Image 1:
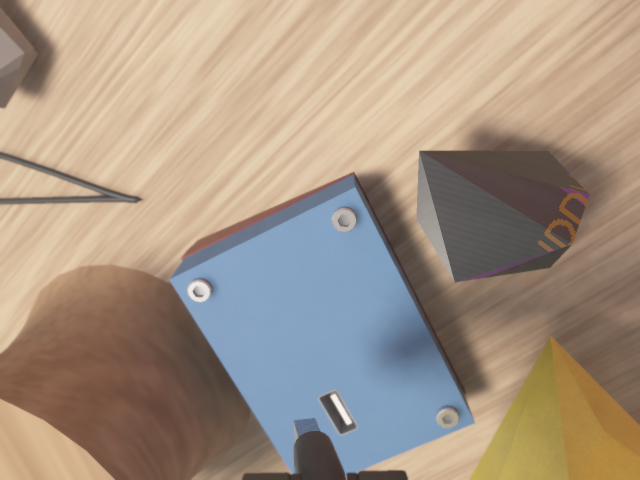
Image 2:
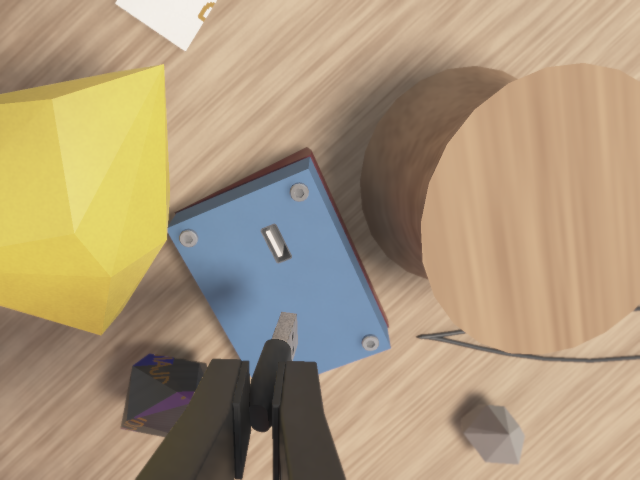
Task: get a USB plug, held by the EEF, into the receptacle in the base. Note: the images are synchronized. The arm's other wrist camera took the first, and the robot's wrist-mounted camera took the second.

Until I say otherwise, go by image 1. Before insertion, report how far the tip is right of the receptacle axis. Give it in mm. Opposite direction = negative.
-7.0
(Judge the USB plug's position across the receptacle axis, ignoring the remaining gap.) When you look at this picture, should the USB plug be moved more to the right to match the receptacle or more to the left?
right
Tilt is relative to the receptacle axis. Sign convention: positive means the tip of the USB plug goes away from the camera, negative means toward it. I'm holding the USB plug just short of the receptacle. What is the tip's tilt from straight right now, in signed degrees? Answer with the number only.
15
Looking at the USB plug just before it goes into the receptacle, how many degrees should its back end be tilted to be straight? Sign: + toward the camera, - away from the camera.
-15°
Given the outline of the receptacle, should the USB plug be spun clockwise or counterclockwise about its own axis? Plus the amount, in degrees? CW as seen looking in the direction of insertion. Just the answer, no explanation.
counterclockwise, 25°
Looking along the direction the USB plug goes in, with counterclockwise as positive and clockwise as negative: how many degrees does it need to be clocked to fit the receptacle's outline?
25°
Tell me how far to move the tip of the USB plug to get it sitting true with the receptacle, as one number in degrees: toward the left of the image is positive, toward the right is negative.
-9°
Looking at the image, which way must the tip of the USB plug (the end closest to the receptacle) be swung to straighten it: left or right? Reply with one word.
right
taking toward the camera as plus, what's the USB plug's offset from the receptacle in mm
+12.1 mm
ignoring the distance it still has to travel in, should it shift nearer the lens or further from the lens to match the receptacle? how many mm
further from the lens, 12.1 mm
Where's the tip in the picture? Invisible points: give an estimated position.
(306, 447)
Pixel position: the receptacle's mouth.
(338, 412)
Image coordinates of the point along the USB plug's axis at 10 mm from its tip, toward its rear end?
(312, 469)
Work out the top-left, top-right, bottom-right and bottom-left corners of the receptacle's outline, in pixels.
(318, 397), (335, 390), (357, 427), (340, 434)
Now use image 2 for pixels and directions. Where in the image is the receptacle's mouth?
(276, 243)
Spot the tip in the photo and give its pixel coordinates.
(289, 327)
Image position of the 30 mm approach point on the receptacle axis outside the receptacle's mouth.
(267, 286)
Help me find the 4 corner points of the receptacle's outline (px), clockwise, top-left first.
(261, 230), (275, 224), (291, 257), (277, 262)
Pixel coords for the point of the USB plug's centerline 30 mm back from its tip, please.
(260, 415)
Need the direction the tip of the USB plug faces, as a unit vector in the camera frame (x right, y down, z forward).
[0.20, -0.59, 0.79]
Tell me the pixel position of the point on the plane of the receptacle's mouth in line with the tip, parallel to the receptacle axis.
(295, 279)
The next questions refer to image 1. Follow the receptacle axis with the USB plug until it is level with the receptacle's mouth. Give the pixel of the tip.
(311, 370)
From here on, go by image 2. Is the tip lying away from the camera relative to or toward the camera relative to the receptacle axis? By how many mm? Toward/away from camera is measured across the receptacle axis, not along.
away, 11.4 mm
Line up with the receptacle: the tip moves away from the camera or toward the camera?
toward
